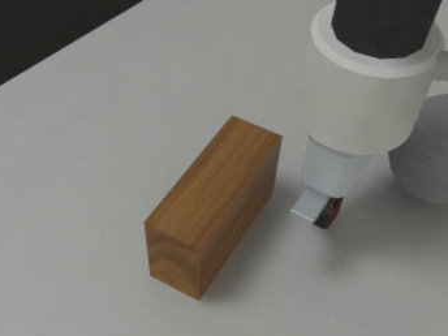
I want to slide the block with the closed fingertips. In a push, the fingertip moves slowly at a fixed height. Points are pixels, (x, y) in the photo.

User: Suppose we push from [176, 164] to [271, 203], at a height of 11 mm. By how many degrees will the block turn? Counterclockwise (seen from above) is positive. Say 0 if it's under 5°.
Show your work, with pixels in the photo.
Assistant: In the photo, it goes mostly right.
The center of mass is at [215, 206]. Projected to the push's height, it's at [215, 222].
The push's line passes above the center of mass.
Pushing right, above the center of mass, turns it clockwise.
Answer: -46
